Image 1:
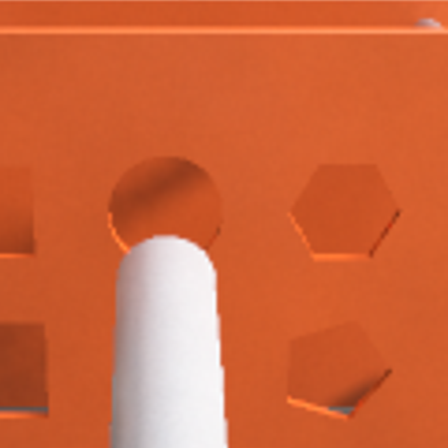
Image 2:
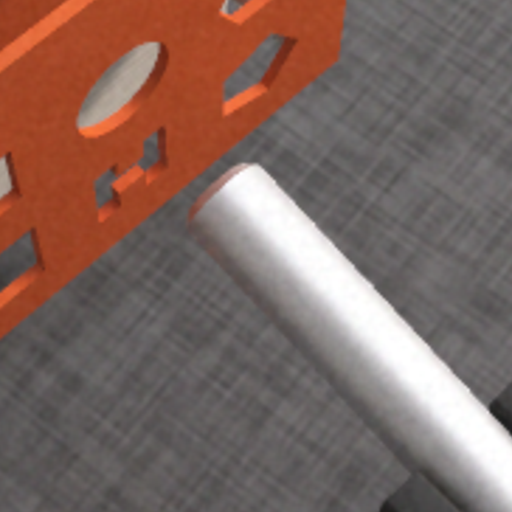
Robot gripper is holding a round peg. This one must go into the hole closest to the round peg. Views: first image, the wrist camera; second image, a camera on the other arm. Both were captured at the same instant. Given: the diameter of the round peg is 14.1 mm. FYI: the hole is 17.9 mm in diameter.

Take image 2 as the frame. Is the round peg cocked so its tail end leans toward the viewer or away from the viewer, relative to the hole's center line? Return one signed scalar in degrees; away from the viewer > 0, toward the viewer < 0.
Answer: 9
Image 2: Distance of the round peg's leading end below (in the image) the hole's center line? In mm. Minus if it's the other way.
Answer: 1.2
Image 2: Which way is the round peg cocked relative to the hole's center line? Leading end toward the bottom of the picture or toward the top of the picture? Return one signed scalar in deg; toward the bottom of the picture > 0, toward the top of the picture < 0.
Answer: -3
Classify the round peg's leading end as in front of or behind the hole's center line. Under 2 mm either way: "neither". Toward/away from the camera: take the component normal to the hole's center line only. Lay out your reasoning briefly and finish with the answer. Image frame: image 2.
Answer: Image 2: leading end at [215, 189], hole at [123, 89]
Image 1: leading end at [165, 274], hole at [165, 212]
Let g be the gap along the axis, d the offset away from image 2's camera, and s the offset downward in image 2
s ≈ 1.2 mm
In image 2 it looks 19.5 mm out along the axis: 0.91 g + 0.41 d = 19.5
In image 1 it looks 8.9 mm out along the axis: 0.29 g + 0.91 d + 0.28 s = 8.9
Solving: g = 20.1 mm, d = 3.0 mm
Answer: behind
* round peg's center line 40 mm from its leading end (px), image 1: [168, 437]
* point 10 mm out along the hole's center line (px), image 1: [166, 232]
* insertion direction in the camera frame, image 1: [0.00, -0.44, 0.90]
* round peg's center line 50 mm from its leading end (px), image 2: [453, 446]
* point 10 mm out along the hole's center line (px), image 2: [169, 133]
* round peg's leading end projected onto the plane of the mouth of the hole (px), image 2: [123, 101]
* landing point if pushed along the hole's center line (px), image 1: [164, 231]
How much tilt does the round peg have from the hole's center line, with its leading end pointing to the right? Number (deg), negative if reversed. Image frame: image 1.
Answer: 0
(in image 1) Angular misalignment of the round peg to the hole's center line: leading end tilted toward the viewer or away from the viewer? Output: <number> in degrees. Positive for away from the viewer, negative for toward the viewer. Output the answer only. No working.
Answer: -10
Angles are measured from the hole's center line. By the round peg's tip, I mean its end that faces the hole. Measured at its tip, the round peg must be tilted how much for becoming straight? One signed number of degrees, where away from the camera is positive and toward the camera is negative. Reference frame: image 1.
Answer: +10°
